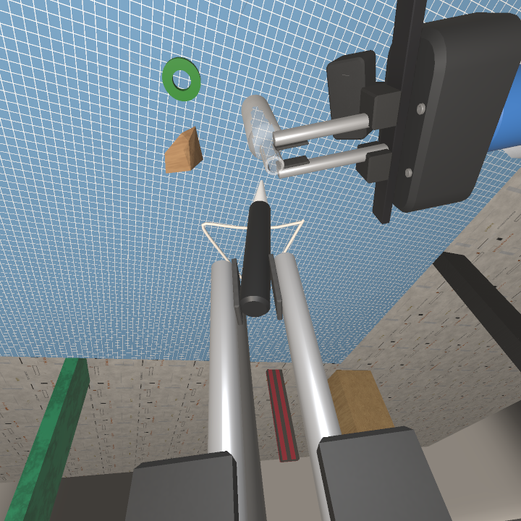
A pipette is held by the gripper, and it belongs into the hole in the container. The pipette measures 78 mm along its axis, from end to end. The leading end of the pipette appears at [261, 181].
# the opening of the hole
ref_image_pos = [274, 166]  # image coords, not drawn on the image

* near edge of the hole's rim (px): [272, 159]
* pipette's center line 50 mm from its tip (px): [257, 245]
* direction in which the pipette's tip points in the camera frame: [0.03, -0.66, 0.75]
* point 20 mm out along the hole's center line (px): [280, 182]
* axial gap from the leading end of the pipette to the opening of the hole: 24.4 mm
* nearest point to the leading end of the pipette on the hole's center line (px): [281, 187]
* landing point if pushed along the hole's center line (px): [256, 160]
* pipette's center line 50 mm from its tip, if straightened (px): [277, 246]
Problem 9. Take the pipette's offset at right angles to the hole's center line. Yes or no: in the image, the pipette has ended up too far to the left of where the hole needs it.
Yes
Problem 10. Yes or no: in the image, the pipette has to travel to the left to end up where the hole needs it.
No
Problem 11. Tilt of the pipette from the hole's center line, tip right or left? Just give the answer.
right
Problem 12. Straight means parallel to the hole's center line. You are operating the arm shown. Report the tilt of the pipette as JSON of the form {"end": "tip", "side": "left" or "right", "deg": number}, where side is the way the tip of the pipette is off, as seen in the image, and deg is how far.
{"end": "tip", "side": "right", "deg": 7.4}
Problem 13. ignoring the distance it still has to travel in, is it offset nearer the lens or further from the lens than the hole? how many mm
nearer the lens, 6.1 mm
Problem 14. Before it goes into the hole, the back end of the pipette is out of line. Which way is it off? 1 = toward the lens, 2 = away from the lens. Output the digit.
1
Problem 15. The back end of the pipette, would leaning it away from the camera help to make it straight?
Yes
